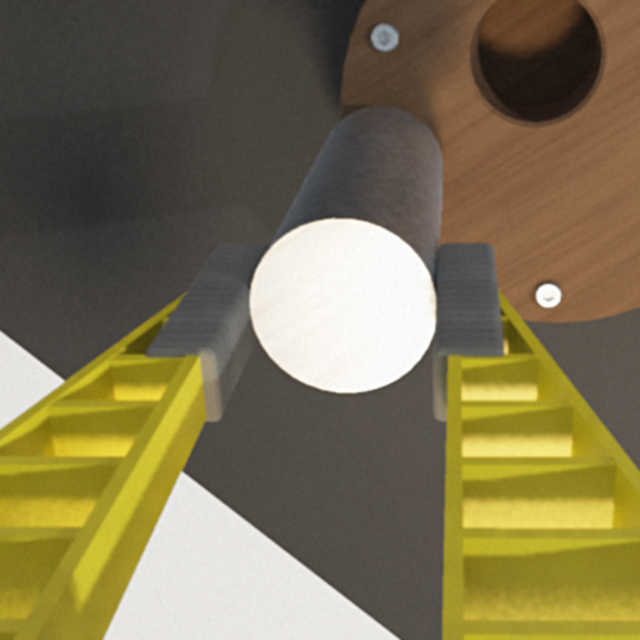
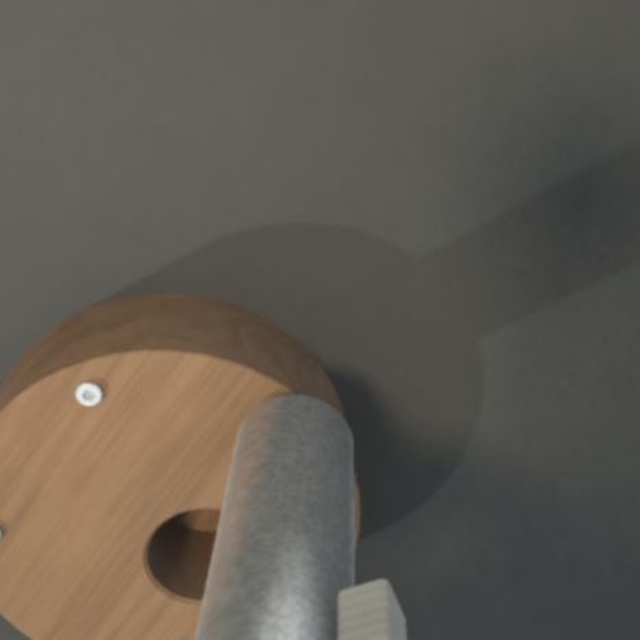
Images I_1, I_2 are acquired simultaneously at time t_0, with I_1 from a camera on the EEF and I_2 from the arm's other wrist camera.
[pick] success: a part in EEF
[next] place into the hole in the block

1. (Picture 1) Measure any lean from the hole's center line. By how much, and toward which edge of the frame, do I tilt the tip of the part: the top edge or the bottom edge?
3° toward the bottom edge
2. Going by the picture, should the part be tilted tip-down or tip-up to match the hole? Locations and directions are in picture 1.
tip-down
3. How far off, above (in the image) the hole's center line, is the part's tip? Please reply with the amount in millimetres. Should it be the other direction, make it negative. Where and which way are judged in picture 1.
-24.9
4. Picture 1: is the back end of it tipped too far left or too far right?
right
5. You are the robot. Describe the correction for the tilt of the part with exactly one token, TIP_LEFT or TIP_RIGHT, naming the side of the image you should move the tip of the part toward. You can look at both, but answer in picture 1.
TIP_RIGHT
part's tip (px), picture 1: (382, 167)
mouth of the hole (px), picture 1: (535, 56)
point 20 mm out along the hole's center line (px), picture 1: (533, 65)
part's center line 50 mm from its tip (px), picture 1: (363, 235)
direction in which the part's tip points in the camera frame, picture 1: [0.02, -0.40, 0.92]
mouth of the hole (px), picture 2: (204, 558)
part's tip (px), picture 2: (294, 446)
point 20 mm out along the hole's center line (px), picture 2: (201, 612)
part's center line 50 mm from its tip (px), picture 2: (281, 582)
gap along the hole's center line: 4.1 mm
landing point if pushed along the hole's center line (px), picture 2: (294, 437)
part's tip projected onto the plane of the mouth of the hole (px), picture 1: (384, 164)
